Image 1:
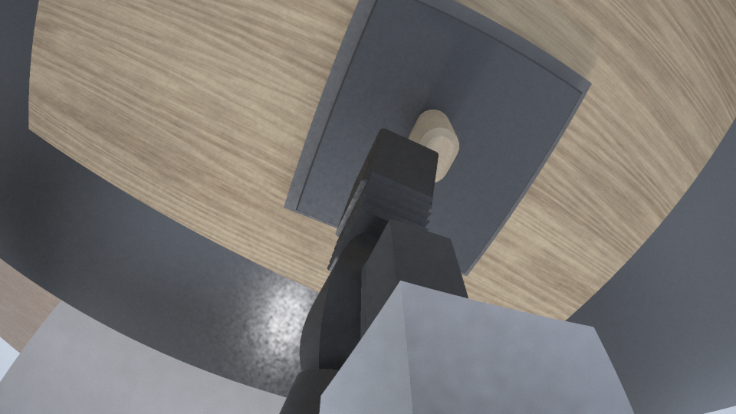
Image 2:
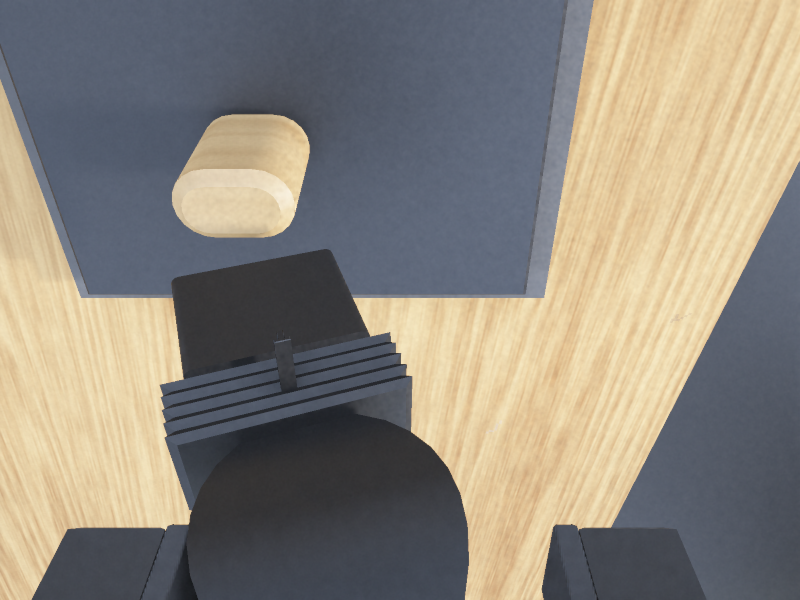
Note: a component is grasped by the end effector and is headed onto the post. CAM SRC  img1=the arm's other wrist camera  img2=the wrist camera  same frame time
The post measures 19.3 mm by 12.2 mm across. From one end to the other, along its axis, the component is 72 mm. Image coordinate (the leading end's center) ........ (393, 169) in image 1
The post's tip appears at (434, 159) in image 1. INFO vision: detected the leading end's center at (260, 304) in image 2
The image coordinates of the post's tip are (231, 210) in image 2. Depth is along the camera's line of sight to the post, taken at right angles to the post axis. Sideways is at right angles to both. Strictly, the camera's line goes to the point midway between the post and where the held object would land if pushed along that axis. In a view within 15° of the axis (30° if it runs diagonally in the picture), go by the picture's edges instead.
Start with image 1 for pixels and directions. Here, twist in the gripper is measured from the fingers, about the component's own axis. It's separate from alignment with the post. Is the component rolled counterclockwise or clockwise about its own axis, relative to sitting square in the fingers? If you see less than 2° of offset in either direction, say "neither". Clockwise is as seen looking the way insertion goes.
neither
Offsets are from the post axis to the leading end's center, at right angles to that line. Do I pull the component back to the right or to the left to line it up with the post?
right
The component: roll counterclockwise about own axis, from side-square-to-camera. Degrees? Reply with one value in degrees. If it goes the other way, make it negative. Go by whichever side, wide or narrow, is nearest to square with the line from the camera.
-11
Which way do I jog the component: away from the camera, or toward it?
away
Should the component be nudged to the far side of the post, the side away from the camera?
Yes
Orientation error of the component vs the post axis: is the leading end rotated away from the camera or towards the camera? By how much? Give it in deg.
Towards, 15°
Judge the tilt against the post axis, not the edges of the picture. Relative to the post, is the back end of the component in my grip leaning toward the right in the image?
No
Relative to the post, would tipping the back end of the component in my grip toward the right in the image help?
Yes
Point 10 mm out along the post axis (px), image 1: (438, 173)
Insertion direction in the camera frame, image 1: [0.08, -0.51, 0.86]
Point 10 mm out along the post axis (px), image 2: (217, 245)
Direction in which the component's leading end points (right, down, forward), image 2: [-0.33, -0.60, 0.73]
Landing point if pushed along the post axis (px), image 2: (269, 271)
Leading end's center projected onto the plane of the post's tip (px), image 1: (394, 157)
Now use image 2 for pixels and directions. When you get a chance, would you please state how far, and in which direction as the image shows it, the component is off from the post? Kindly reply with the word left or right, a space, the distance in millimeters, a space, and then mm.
right 8.6 mm
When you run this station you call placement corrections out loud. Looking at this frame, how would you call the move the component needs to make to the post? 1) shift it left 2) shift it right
1
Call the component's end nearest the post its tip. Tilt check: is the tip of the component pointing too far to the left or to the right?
left
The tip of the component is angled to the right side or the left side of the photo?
It is angled to the left side.
